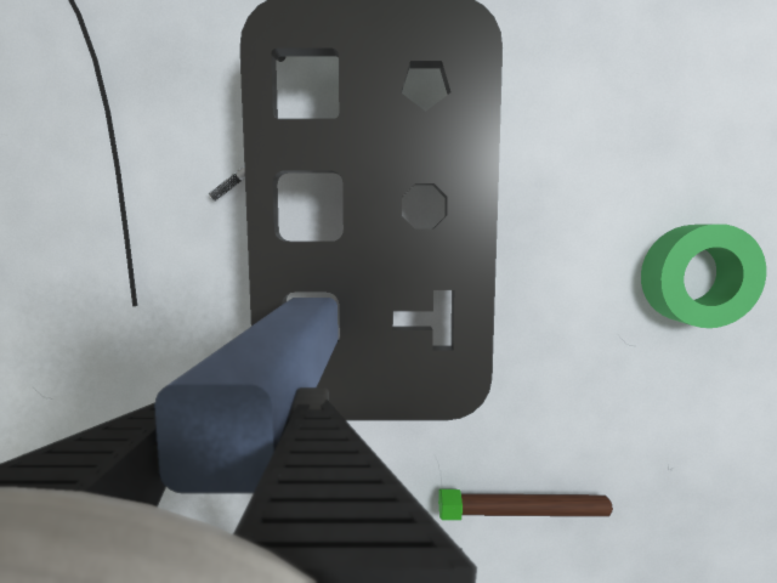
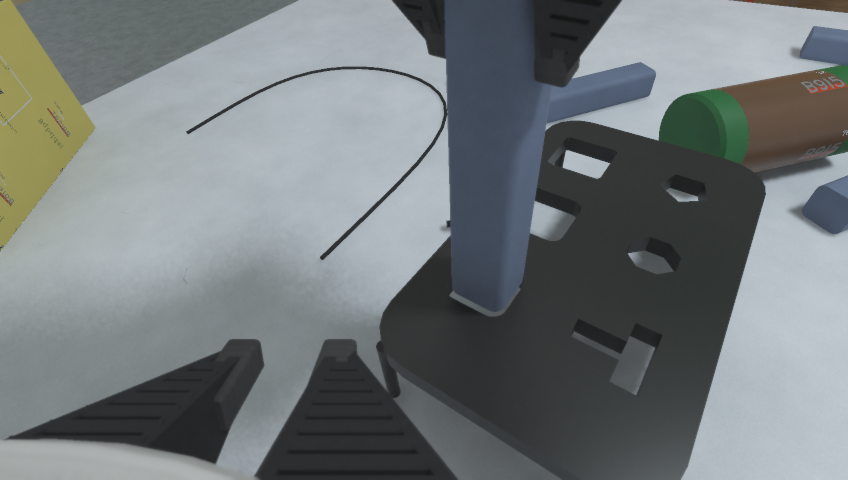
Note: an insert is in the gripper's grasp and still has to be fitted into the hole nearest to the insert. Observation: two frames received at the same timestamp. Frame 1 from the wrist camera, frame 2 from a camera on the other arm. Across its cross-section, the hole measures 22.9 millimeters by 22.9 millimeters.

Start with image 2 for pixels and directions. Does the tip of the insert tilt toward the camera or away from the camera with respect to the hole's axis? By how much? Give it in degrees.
0°
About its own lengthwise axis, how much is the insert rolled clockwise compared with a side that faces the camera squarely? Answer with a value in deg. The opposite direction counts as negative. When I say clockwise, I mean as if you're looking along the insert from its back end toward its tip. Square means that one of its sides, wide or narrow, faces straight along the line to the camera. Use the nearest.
27
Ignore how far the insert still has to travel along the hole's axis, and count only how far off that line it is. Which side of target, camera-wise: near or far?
Near.
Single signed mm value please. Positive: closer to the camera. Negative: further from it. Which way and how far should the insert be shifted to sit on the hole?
-0.7
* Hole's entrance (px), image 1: (310, 320)
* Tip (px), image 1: (312, 322)
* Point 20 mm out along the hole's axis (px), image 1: (301, 331)
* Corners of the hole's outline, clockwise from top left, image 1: (281, 292), (339, 292), (339, 348), (283, 348)
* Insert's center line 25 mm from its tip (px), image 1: (300, 337)
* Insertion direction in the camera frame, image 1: [0.00, -0.13, 0.99]
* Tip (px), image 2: (487, 282)
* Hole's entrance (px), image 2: (485, 284)
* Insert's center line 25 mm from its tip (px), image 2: (490, 232)
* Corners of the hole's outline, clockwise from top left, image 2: (474, 251), (529, 276), (498, 321), (440, 292)
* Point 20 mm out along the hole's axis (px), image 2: (487, 245)
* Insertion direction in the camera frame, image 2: [0.05, 0.70, 0.72]
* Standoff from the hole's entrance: 1.8 mm
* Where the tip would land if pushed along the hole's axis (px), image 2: (487, 285)
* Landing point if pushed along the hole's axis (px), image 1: (313, 321)
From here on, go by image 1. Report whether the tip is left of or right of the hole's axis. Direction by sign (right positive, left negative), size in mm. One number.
0.9
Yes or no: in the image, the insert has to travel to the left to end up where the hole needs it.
Yes
